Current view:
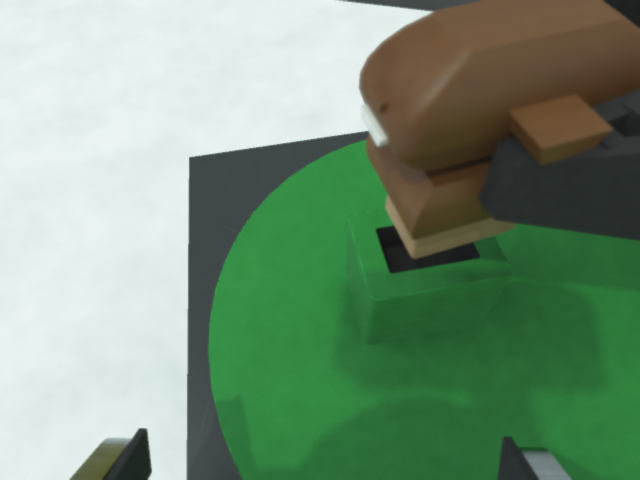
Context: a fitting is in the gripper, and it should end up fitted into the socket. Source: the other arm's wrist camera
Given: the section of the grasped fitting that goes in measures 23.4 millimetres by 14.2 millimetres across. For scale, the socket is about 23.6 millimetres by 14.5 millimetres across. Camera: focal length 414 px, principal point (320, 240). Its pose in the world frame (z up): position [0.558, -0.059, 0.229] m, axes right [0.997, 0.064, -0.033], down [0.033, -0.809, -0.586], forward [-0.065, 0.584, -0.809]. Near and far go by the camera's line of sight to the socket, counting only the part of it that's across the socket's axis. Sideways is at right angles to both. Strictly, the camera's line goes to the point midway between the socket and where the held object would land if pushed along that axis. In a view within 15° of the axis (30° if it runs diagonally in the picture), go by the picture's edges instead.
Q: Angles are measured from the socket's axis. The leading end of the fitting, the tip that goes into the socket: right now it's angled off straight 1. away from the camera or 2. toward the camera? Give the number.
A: 1

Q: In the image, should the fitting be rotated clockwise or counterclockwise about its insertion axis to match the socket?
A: clockwise

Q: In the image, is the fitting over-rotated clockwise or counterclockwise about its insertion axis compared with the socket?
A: counterclockwise

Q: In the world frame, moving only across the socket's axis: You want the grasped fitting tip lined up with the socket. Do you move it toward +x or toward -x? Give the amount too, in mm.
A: 0.7 mm -x

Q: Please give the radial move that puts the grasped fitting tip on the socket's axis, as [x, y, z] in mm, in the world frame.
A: [-0.7, 6.8, 0.0]

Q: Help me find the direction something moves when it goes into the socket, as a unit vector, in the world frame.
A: [0.00, 0.00, -1.00]

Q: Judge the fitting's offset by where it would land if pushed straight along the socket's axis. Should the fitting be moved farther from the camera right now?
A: Yes

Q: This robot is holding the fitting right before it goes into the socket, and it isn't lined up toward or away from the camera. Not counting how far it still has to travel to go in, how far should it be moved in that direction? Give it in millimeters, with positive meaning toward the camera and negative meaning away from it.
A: -6.2 mm

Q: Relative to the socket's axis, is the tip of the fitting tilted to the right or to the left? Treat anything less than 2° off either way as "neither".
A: neither

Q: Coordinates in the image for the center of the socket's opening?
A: (426, 242)

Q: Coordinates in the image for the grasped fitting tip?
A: (447, 219)

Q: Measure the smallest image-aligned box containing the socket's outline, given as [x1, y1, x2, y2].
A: [374, 214, 481, 274]

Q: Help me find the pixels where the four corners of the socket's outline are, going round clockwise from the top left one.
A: (374, 228), (459, 214), (481, 258), (389, 274)

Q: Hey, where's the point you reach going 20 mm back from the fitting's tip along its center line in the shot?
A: (473, 150)

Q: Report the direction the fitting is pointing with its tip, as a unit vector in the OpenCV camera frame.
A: [0.02, 0.56, 0.83]

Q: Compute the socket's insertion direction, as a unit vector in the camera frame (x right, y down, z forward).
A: [0.03, 0.59, 0.81]

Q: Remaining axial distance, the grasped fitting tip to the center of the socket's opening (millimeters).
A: 18.0 mm

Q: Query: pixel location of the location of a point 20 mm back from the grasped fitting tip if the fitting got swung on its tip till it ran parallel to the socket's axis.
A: (471, 148)

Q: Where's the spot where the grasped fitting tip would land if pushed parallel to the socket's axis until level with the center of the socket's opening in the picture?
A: (431, 265)

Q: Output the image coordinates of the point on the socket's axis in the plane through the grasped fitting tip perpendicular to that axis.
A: (440, 196)

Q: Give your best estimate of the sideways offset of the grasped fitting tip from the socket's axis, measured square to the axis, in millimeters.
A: 6.8
